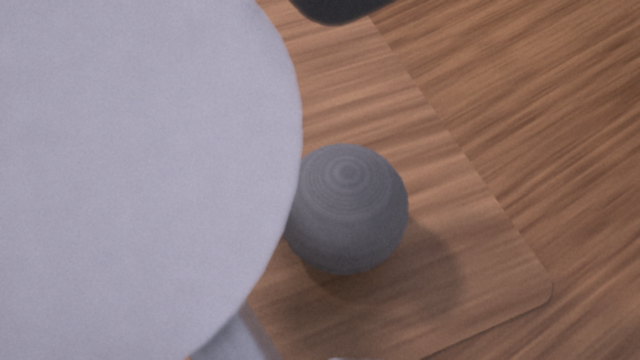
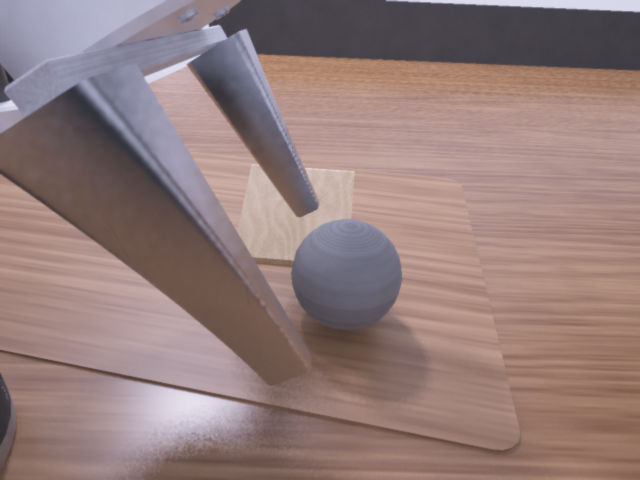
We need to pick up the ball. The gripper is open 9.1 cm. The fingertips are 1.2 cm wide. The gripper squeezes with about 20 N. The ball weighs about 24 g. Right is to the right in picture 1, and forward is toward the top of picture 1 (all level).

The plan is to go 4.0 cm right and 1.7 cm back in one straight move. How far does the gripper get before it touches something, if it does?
About 2.2 cm
